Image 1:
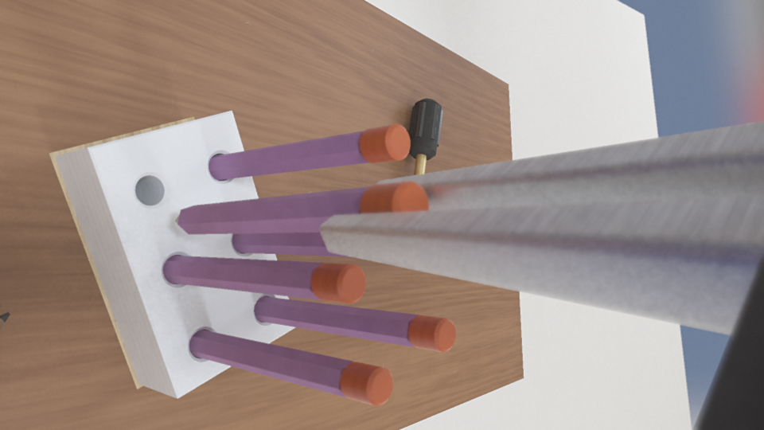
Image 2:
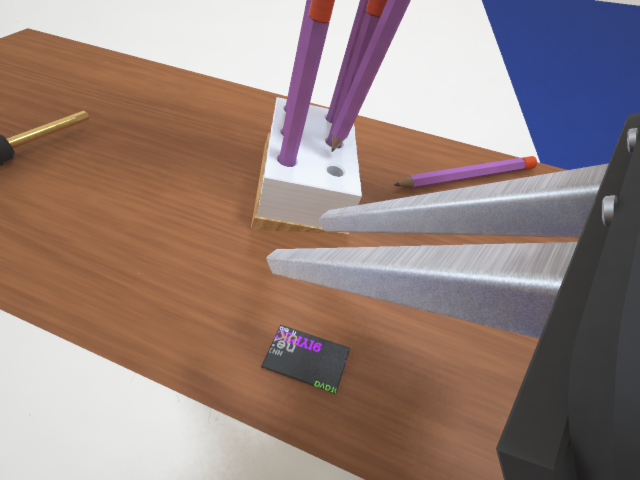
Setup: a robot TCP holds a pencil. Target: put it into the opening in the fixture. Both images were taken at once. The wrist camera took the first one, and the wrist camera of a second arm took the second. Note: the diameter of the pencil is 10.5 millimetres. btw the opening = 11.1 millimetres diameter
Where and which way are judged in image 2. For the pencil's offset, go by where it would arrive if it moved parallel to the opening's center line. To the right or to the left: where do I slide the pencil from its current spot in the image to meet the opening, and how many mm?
To the right, 5.7 mm
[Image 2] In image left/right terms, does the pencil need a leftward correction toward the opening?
No
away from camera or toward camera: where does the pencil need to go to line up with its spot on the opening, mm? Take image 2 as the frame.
toward camera, 11.9 mm
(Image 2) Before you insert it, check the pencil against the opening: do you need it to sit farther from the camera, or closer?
Closer
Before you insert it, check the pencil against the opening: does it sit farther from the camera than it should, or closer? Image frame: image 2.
Farther
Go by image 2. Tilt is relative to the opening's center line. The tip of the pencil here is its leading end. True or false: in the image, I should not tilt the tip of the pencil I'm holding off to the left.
True
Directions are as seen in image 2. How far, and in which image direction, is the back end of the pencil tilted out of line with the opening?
5° to the right
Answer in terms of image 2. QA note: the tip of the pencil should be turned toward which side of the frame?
Right
